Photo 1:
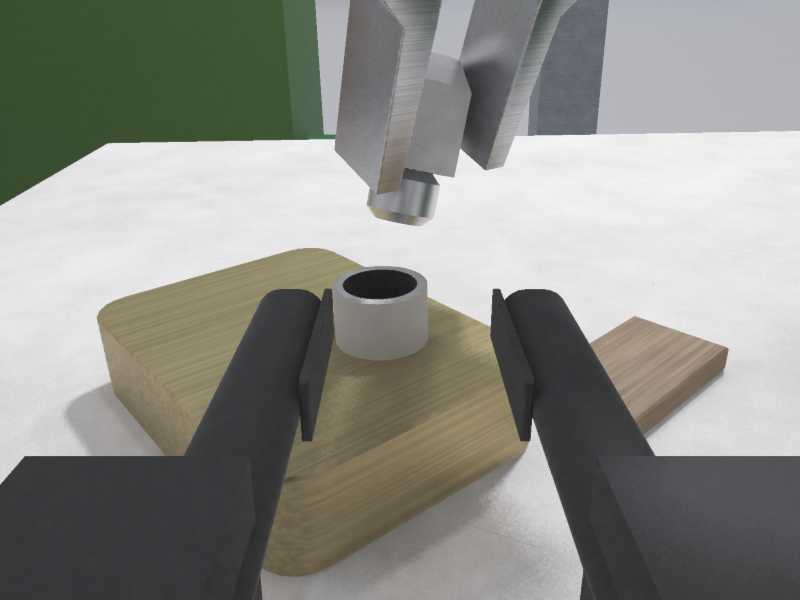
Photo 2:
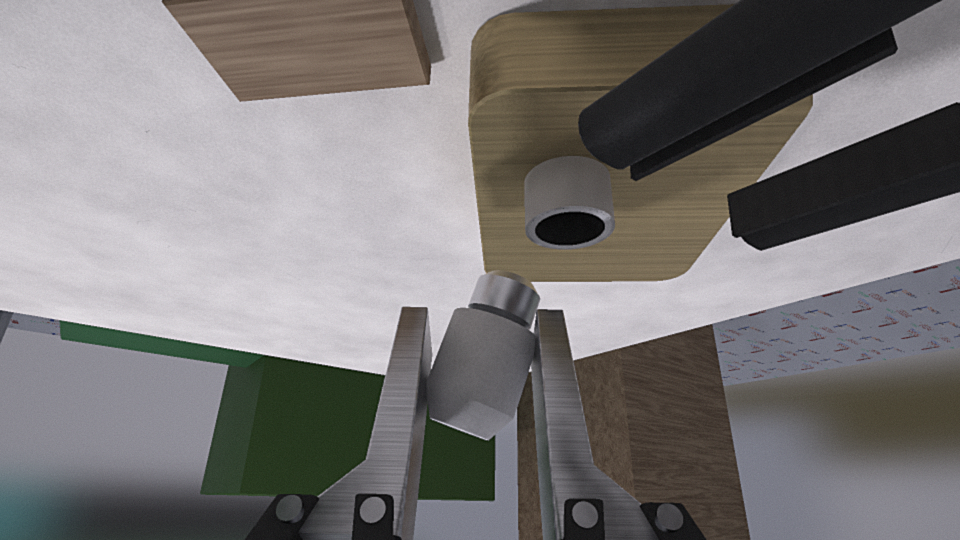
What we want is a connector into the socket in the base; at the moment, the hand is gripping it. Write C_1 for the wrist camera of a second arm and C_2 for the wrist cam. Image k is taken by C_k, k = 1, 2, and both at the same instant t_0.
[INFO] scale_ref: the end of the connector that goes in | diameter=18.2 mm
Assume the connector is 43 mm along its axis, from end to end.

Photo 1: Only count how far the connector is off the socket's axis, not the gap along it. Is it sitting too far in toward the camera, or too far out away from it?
Too far out away from it
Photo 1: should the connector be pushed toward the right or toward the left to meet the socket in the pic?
toward the left
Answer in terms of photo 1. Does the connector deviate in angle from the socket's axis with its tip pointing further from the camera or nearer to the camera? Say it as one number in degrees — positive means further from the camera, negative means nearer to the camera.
-15
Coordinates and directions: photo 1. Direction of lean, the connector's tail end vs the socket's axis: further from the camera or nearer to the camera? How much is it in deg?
15° further
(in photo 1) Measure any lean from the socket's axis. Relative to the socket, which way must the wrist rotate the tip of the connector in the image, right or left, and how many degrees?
Right, 13 degrees
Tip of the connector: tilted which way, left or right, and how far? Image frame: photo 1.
13° to the left
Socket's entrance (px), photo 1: (379, 283)
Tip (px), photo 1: (398, 221)
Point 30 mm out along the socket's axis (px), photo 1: (375, 164)
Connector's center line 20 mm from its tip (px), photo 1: (413, 145)
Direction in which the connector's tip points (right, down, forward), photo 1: [-0.19, 0.97, 0.17]
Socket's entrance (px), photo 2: (569, 229)
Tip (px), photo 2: (512, 280)
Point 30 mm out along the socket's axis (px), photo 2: (576, 337)
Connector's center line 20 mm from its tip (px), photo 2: (488, 347)
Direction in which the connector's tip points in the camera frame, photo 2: [0.34, -0.89, 0.30]
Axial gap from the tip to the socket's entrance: 9.8 mm
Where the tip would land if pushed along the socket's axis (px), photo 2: (511, 249)
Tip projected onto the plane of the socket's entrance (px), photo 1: (399, 256)
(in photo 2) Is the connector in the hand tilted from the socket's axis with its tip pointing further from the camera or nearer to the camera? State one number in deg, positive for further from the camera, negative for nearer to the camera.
-3
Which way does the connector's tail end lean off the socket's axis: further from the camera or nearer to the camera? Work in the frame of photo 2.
Further
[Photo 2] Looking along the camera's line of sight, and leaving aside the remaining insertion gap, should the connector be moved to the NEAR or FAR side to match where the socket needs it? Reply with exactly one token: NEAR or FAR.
NEAR
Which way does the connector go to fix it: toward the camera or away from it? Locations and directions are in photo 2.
Toward the camera, 10.3 mm.
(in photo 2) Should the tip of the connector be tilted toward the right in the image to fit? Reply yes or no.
no
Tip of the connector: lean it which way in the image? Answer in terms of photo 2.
Left
